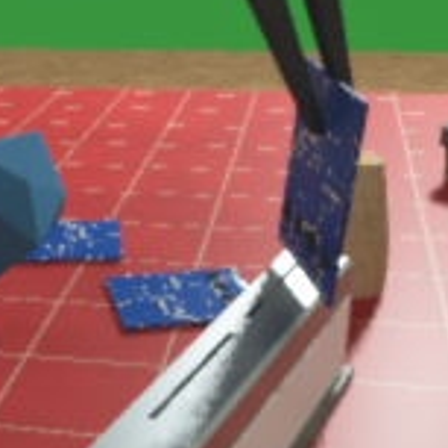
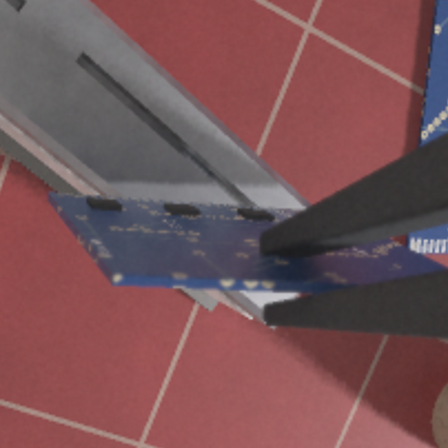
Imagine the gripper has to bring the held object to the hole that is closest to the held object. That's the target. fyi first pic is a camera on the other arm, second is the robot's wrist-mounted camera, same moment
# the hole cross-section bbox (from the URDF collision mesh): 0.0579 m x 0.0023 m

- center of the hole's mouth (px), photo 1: [276, 285]
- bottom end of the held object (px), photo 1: [302, 270]
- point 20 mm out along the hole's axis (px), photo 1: [280, 228]
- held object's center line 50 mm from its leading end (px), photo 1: [326, 122]
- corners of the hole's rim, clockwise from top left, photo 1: [299, 257], [306, 258], [250, 317], [243, 316]
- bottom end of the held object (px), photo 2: [197, 206]
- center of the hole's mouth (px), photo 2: [197, 160]
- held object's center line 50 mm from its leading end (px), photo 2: [284, 265]
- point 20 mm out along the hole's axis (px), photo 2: [232, 168]
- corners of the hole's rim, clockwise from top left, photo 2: [83, 52], [302, 245], [295, 254], [76, 62]
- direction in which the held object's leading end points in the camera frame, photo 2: [-0.31, -0.40, 0.86]
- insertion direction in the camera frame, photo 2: [-0.36, -0.33, 0.87]
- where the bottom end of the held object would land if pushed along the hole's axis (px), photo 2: [189, 203]
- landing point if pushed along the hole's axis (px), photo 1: [301, 284]
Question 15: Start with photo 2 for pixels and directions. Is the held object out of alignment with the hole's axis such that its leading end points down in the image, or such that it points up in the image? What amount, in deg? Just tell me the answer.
up, 4°
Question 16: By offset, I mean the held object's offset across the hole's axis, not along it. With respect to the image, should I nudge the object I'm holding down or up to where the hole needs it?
up
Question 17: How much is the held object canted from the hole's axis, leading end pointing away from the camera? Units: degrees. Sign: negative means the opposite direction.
+2
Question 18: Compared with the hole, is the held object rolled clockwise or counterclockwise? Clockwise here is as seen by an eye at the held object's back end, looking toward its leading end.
counterclockwise
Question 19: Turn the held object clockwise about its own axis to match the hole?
yes
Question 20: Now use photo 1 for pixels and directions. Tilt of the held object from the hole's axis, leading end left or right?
left
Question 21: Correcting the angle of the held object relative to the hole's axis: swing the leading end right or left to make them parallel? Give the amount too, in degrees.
right, 5°
